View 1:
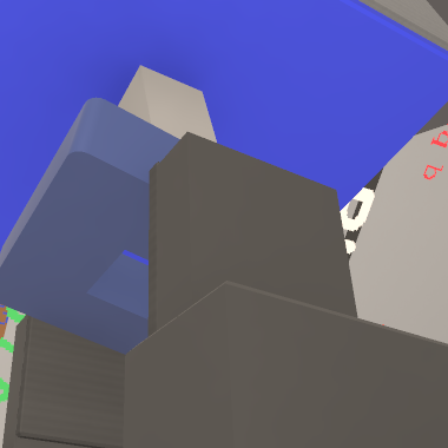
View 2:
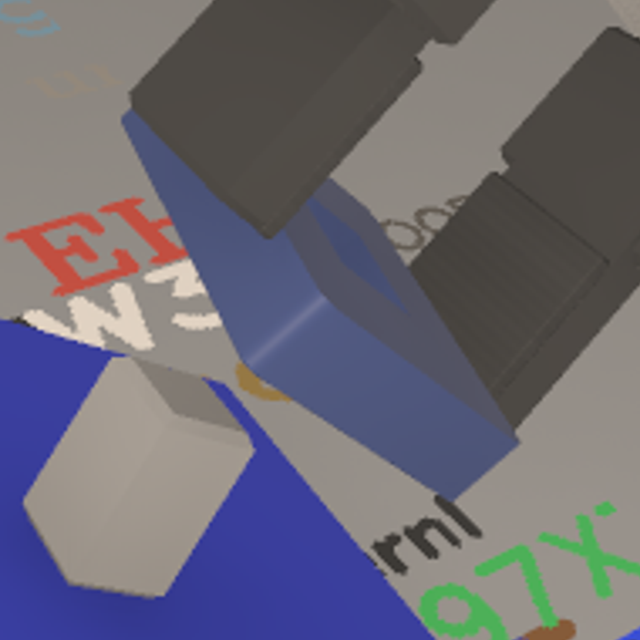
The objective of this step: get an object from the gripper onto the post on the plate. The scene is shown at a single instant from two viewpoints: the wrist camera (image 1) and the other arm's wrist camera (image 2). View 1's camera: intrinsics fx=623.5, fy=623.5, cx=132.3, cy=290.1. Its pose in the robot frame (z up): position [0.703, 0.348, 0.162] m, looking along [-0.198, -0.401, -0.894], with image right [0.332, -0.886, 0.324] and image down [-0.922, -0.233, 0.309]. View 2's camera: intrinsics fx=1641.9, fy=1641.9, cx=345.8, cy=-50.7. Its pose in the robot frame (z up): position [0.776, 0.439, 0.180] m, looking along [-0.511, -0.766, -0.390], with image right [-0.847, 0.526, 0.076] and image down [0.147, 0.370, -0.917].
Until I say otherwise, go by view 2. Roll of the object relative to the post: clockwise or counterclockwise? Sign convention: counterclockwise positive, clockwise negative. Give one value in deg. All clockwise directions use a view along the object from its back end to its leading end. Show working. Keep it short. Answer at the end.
Across its leading end, its midline runs from (220, 192) to (359, 444)
Matched to the post, that would run from (220, 192) to (359, 444)
So it's rolled about 0°
Answer: 0
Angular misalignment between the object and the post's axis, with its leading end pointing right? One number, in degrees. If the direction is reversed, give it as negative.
-16
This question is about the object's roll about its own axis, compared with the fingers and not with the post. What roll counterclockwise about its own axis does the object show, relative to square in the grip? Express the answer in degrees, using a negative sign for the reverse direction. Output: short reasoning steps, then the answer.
Across its leading end, its midline runs from (220, 192) to (359, 444)
Square in the fingers, that would run from (223, 194) to (356, 442)
So it's rolled about 1° counterclockwise
Answer: 1
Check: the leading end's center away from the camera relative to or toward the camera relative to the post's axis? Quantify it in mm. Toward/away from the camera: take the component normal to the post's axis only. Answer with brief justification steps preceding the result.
View 2: leading end at (284, 307), post at (188, 394)
View 1: leading end at (156, 239), post at (168, 176)
Let g be the gap along the axis, d the offset away from view 2's camera, and s the offset to the right in view 2
s ≈ 4.0 mm
In view 2 it looks 13.8 mm out along the axis: 0.95 g + 0.32 d = 13.8
In view 1 it looks 9.7 mm out along the axis: 0.65 g + 0.76 d + 0.1 s = 9.7
Solving: g = 14.6 mm, d = -0.3 mm
Answer: Toward, 0.3 mm
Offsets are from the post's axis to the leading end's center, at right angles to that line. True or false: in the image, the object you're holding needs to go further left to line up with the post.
True
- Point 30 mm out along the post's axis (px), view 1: (193, 305)
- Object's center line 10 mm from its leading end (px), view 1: (146, 288)
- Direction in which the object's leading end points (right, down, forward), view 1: [0.18, -0.81, 0.55]
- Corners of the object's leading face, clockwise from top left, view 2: (114, 111), (312, 262), (457, 508), (244, 369)
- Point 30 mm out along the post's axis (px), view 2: (324, 177)
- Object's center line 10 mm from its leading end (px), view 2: (348, 251)
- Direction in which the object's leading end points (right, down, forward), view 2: [-0.75, 0.66, 0.06]
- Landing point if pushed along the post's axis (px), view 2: (217, 414)
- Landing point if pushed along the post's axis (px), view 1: (146, 181)
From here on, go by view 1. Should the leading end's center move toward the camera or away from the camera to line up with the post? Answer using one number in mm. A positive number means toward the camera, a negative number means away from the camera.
0.4
